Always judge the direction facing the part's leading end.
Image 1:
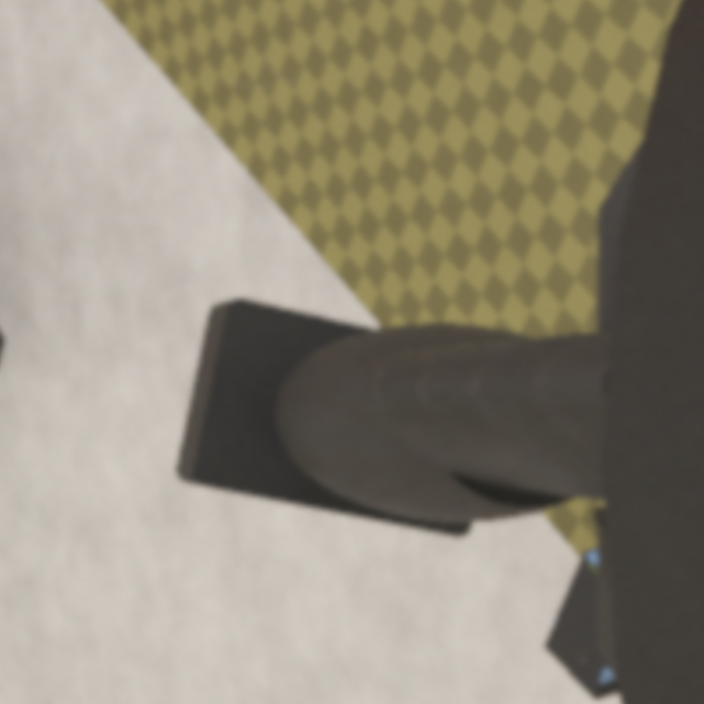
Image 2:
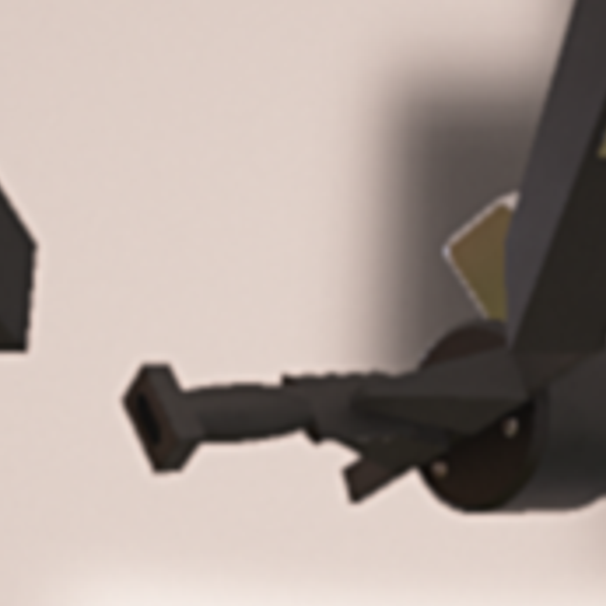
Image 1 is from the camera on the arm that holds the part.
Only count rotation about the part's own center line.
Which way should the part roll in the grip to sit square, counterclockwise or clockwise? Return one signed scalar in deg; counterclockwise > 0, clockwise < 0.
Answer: -12

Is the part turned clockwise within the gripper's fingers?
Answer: no

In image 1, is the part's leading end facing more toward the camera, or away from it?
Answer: away
